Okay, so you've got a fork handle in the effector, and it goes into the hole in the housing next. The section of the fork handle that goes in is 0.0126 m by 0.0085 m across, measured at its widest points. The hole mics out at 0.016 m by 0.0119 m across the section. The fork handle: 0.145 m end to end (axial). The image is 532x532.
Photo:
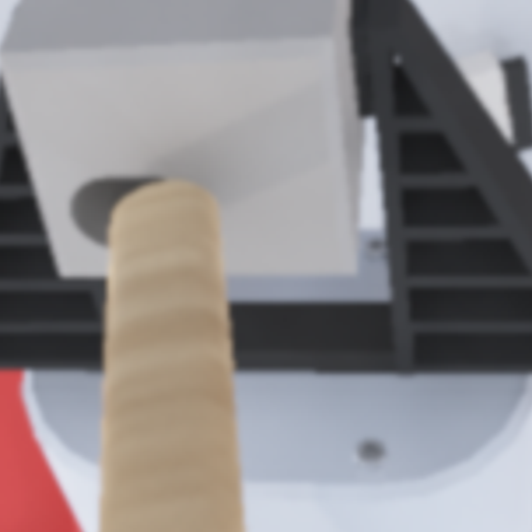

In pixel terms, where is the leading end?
(165, 200)
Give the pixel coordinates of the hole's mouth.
(134, 214)
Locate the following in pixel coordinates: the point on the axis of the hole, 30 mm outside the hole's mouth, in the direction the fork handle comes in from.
(84, 405)
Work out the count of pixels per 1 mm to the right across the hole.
8.3
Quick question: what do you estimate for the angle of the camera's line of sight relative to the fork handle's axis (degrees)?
31
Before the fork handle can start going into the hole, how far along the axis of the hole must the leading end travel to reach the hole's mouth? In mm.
1.0 mm
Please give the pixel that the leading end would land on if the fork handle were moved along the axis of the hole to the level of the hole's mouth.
(166, 194)
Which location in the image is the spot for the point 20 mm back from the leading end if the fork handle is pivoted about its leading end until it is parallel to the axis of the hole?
(136, 323)
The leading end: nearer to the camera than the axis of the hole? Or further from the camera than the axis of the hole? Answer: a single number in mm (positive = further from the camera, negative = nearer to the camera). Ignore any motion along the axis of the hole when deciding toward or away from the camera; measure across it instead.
-4.3
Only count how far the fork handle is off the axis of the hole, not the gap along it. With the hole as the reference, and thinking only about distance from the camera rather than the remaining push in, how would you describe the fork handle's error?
Closer to the camera than the target
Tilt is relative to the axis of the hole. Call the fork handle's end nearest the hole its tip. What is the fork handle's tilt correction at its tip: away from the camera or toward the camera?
The tip needs 12° toward the camera.
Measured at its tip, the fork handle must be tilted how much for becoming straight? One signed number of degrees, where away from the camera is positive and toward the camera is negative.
-12°
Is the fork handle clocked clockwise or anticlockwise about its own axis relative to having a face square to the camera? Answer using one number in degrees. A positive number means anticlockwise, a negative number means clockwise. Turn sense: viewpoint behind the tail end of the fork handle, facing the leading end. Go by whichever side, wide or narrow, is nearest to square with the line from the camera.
14
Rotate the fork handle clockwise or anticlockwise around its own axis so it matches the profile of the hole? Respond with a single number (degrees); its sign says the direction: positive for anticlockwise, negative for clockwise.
-6
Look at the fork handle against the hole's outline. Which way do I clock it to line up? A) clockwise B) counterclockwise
A
